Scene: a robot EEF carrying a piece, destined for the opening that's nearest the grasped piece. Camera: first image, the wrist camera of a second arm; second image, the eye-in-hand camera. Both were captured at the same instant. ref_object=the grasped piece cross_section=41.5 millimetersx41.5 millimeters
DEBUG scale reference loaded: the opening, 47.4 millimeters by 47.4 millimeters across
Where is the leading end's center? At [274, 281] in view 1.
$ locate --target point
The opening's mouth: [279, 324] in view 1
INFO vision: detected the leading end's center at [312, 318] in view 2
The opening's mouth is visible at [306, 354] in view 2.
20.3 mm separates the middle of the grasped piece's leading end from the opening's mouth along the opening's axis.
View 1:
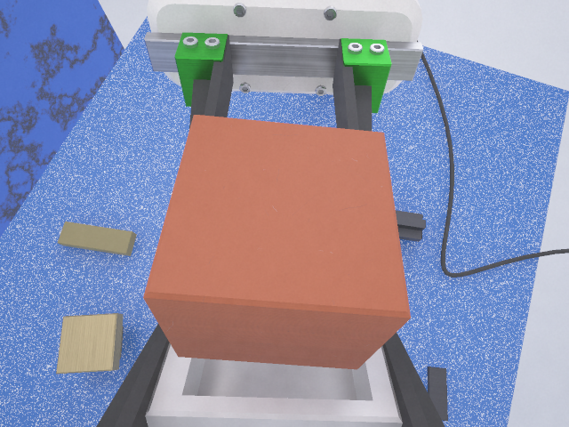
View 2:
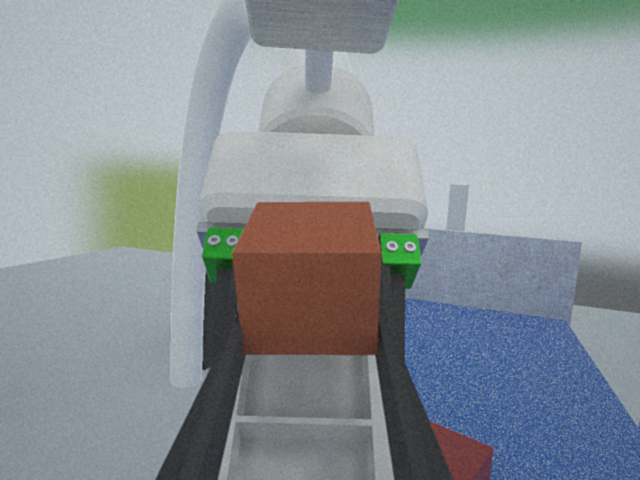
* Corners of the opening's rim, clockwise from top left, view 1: [214, 270], [347, 274], [373, 400], [181, 395]
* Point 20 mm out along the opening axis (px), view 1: [281, 272]
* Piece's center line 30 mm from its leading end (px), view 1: [282, 218]
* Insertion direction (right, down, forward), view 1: [-0.03, 0.85, 0.52]
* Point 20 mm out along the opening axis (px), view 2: [307, 328]
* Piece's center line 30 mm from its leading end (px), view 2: [310, 241]
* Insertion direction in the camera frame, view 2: [-0.03, 0.66, 0.75]
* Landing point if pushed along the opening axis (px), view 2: [311, 345]
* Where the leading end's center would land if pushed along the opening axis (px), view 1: [272, 334]
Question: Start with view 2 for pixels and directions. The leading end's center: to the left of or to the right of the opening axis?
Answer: Right
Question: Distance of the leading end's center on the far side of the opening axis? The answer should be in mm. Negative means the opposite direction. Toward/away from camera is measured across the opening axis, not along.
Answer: +4.0
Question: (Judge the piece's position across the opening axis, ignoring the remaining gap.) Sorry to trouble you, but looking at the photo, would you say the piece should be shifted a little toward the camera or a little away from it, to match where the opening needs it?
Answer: toward
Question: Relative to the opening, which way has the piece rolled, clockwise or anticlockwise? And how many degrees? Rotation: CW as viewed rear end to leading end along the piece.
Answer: Clockwise, 1°
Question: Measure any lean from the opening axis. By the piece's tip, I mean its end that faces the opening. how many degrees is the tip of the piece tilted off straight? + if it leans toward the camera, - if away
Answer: +24°
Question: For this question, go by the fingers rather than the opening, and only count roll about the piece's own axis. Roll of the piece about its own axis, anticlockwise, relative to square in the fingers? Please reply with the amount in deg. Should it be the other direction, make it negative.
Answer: -2
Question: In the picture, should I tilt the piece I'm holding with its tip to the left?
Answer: Yes
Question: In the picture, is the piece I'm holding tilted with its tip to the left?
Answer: No
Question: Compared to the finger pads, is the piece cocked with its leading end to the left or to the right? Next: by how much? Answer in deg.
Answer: Right, 3°
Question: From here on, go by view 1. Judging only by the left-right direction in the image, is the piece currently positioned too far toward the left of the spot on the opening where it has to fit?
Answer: Yes
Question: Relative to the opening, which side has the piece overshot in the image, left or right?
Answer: Left
